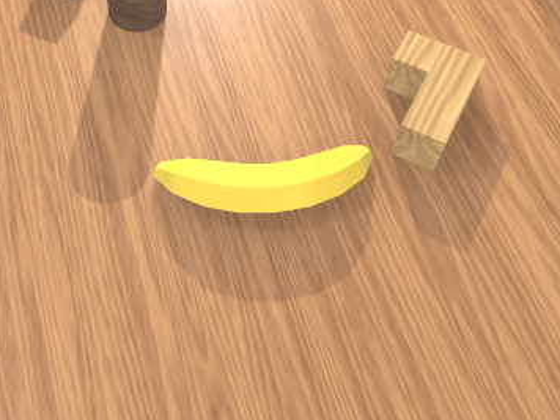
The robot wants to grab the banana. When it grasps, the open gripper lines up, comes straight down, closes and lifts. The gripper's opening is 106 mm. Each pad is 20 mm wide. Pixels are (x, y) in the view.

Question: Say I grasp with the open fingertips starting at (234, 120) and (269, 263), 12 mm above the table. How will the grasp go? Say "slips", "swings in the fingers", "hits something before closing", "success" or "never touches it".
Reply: success
